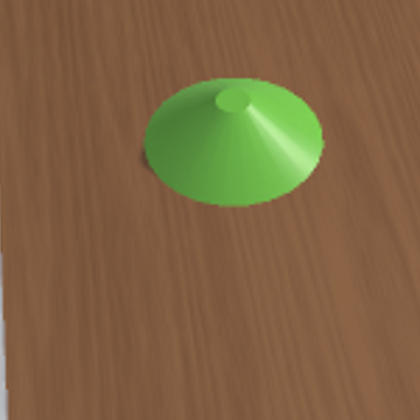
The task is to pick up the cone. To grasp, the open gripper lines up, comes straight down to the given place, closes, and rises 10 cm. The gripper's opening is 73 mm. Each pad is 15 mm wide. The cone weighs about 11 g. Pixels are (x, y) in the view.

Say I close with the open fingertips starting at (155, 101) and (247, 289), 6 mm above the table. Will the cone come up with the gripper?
No.
